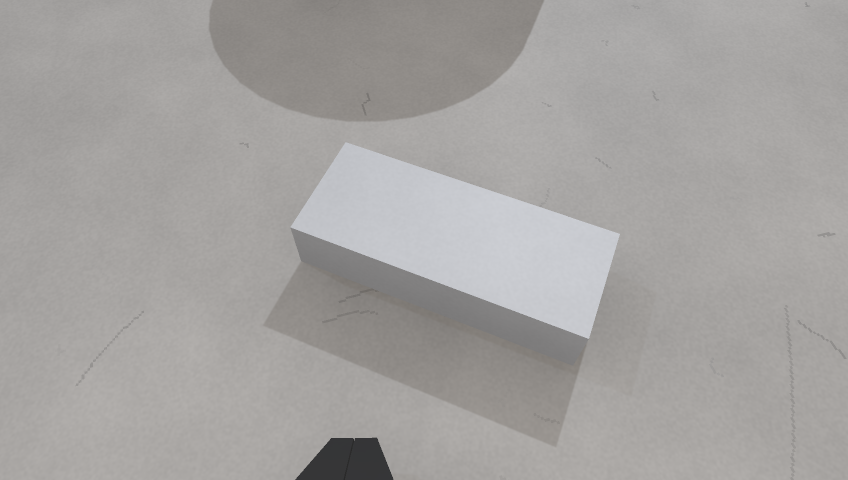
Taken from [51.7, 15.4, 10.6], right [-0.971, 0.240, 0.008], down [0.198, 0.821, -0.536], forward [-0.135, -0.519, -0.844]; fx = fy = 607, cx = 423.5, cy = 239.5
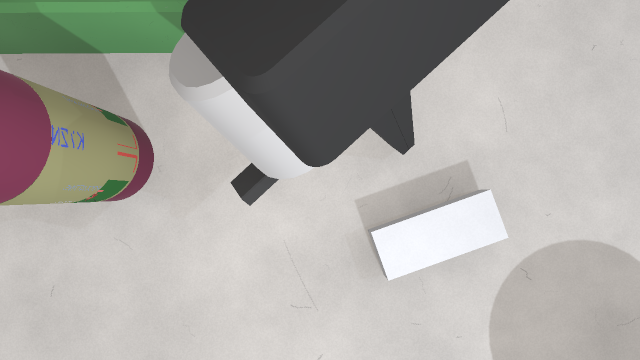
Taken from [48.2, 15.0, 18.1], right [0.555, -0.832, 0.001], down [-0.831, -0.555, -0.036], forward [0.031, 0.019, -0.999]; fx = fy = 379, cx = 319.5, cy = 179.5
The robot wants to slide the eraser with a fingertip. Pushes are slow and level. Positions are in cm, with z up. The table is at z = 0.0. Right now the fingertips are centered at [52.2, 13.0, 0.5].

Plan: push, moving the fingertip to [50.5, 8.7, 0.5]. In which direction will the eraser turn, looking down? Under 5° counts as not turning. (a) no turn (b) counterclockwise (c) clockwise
c
